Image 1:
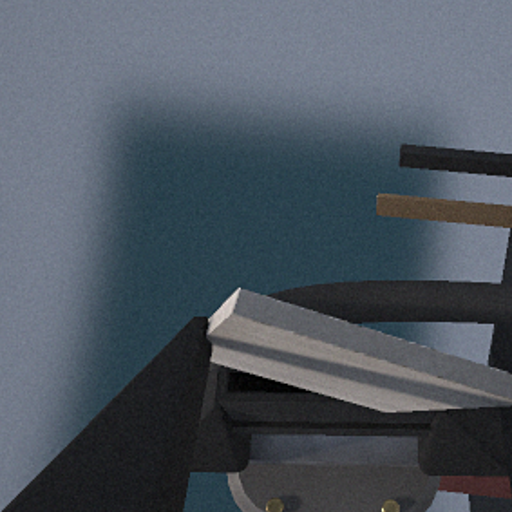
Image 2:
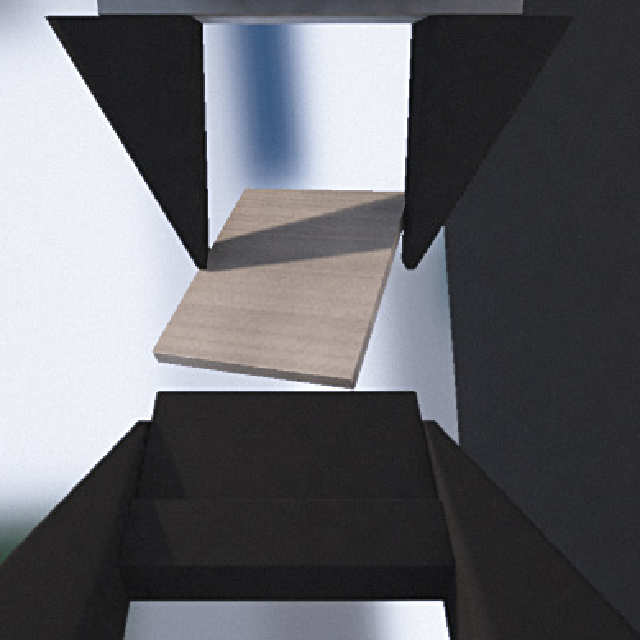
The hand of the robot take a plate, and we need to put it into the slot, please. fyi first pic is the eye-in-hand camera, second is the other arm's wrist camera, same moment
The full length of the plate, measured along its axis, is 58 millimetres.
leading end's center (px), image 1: (291, 375)
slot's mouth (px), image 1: (330, 382)
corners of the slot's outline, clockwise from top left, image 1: (229, 371), (431, 374), (432, 394), (227, 391)
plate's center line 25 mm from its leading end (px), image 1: (323, 366)
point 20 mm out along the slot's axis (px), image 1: (327, 359)
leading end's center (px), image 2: (247, 370)
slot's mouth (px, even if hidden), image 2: (286, 405)
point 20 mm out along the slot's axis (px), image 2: (286, 334)
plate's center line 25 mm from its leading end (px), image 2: (285, 284)
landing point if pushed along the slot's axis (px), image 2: (245, 403)
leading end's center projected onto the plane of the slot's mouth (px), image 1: (294, 385)

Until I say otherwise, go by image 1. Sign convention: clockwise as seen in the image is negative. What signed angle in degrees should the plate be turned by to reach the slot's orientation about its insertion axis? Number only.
12

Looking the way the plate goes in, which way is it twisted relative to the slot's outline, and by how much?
Clockwise, 12°

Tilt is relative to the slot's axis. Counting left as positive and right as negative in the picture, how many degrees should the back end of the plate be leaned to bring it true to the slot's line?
18°

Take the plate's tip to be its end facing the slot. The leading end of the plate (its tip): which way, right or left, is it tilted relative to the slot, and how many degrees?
Left, 18°

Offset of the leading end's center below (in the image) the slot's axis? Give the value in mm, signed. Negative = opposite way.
1

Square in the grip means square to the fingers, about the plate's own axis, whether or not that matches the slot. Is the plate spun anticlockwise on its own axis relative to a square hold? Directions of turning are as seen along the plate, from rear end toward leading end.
no

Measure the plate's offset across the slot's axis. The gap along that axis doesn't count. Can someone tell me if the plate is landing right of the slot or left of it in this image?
It's landing left of it.

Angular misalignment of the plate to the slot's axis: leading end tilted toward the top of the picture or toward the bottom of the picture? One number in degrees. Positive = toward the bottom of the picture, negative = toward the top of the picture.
-9

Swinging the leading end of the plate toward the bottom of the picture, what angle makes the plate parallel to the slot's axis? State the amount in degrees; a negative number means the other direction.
9
